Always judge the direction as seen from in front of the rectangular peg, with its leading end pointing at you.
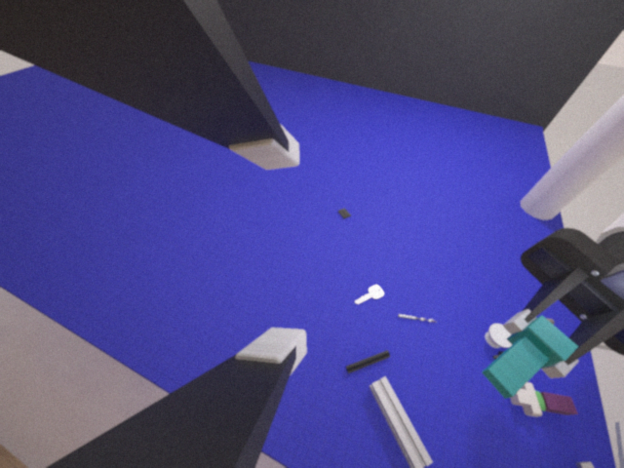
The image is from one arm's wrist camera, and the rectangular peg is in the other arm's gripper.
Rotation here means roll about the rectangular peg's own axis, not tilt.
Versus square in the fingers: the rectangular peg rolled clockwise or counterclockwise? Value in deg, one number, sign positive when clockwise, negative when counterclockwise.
-7.0
